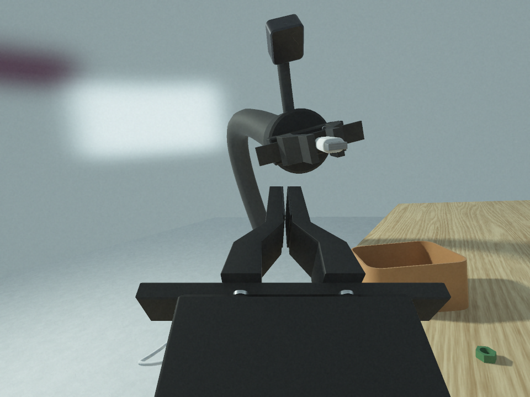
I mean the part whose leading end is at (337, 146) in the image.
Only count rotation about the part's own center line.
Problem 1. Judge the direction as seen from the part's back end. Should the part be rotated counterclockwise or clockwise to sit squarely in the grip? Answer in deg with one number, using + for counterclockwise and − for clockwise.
-8
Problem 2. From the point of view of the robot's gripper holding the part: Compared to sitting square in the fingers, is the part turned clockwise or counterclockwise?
Counterclockwise
